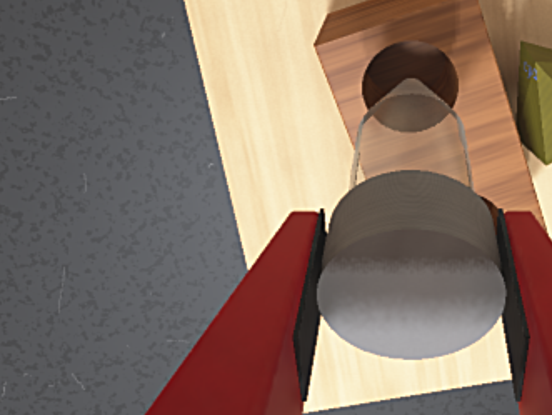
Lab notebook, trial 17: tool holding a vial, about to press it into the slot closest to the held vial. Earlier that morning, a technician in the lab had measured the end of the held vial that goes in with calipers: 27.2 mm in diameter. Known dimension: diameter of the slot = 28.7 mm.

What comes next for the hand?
Tilt the vial's back end 5° right and 11° toward the camera, pivoting on its tip. Then guide it straight in.
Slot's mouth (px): (410, 87)
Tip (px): (411, 88)
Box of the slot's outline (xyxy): [361, 40, 458, 132]
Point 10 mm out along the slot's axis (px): (412, 100)
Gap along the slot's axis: 1.8 mm
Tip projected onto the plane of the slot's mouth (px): (410, 86)
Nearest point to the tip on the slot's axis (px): (410, 89)
